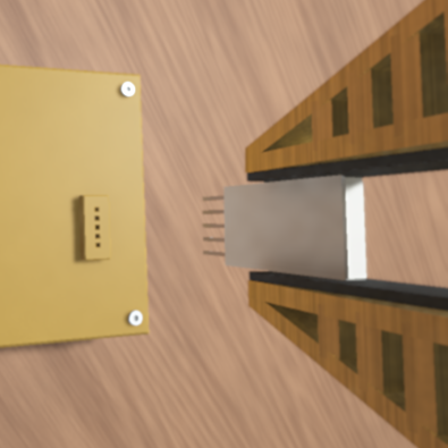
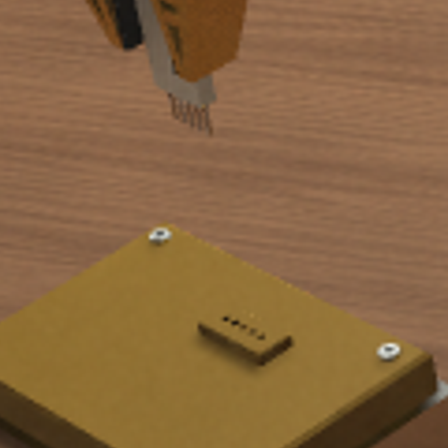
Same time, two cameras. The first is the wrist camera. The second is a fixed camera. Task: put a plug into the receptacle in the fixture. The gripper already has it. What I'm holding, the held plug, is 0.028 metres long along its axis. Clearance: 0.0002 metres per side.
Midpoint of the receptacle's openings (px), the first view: [97, 227]
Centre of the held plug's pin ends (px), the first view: [204, 225]
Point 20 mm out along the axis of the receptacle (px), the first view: [136, 228]
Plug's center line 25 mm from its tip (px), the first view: [331, 227]
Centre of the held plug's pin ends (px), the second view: [193, 127]
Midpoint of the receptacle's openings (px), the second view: [243, 327]
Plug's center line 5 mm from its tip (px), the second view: [188, 103]
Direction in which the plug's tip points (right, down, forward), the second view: [0.20, 0.81, 0.55]
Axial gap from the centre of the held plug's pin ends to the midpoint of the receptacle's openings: 44.2 mm
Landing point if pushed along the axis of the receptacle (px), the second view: [238, 327]
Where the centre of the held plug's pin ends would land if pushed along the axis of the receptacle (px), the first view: [95, 224]
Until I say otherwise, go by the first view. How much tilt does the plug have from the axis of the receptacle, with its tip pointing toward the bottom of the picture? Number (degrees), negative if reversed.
0.0
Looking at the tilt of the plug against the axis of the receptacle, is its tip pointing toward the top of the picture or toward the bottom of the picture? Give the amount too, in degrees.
0.0°
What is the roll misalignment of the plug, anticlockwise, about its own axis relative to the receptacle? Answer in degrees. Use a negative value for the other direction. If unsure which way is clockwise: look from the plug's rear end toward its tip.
-1.8
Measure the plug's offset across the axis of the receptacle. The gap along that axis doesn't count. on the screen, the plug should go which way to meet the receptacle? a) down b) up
a
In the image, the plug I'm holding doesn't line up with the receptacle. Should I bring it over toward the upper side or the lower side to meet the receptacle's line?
lower
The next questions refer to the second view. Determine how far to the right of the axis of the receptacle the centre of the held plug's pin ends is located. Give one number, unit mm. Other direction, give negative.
-0.8
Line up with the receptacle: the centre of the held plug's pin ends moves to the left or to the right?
Right
